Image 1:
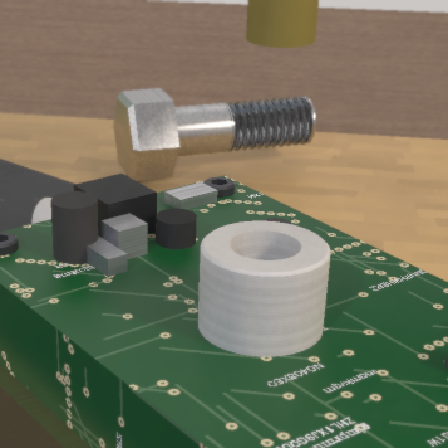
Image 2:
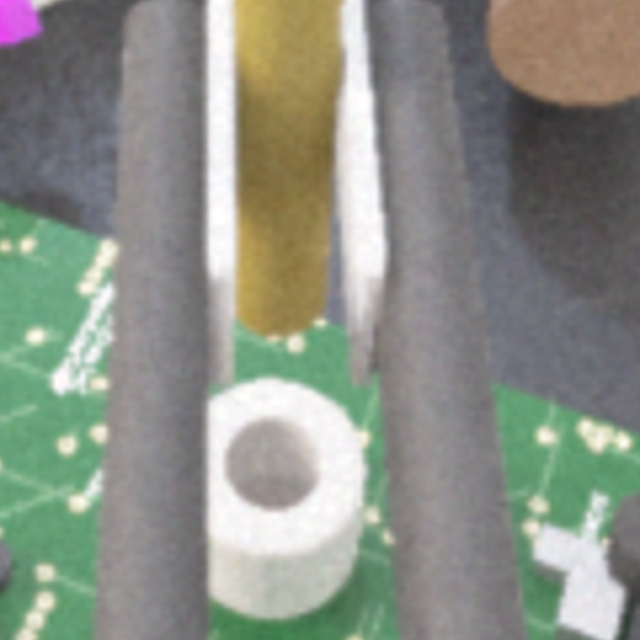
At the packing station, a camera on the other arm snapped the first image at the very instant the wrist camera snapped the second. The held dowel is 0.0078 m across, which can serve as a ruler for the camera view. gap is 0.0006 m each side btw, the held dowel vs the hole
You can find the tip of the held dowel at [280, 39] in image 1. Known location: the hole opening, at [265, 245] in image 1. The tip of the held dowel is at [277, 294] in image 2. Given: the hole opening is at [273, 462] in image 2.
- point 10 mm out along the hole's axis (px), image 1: [270, 168]
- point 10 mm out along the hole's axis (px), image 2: [275, 400]
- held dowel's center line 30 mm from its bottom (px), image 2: [287, 41]
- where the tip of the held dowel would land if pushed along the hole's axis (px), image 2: [271, 464]
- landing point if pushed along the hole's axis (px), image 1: [266, 245]
